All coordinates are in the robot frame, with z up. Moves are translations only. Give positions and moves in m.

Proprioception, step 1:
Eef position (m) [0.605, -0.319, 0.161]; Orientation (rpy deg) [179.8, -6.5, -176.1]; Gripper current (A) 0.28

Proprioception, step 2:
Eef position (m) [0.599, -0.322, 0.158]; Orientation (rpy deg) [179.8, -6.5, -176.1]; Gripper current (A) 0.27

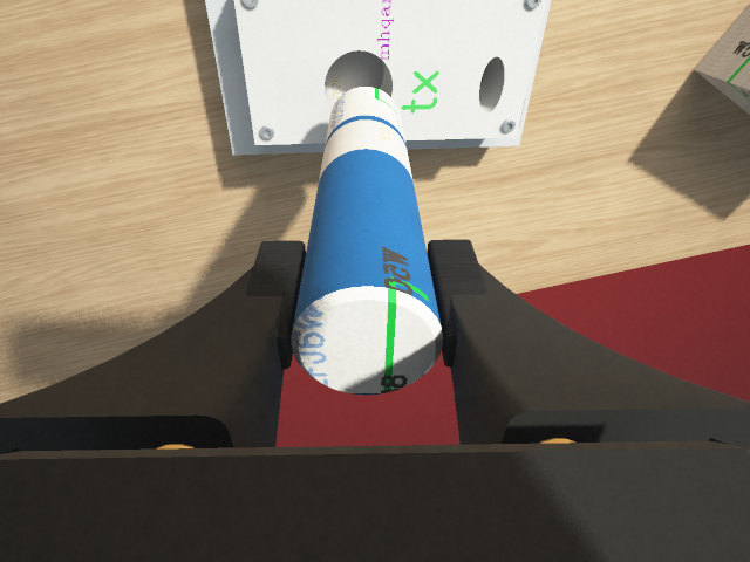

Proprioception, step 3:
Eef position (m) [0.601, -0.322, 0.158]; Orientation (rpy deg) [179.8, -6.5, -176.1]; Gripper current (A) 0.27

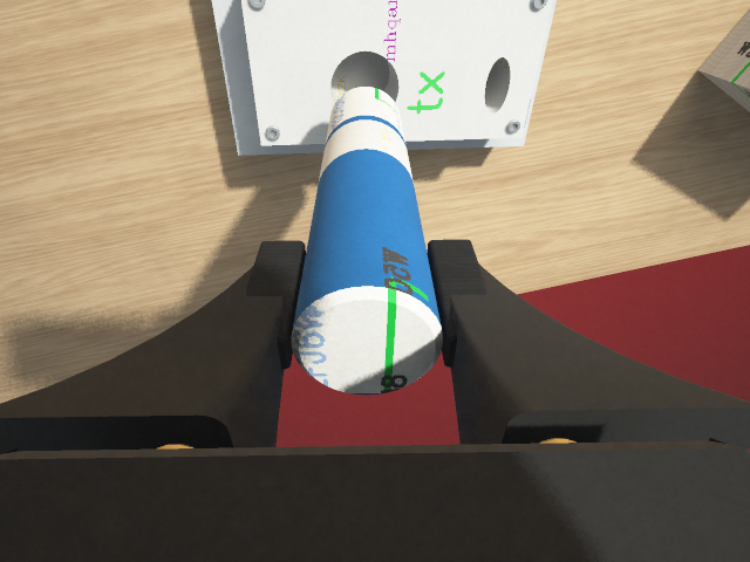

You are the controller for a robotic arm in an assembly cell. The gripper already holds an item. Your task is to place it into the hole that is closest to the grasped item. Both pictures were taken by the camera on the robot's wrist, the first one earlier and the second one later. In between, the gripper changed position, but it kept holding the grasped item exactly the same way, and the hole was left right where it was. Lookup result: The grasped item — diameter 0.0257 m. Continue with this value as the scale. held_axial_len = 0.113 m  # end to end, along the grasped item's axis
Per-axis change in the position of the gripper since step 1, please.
[-0.004, -0.003, -0.003]
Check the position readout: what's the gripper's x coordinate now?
0.601
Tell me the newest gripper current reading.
0.27 A
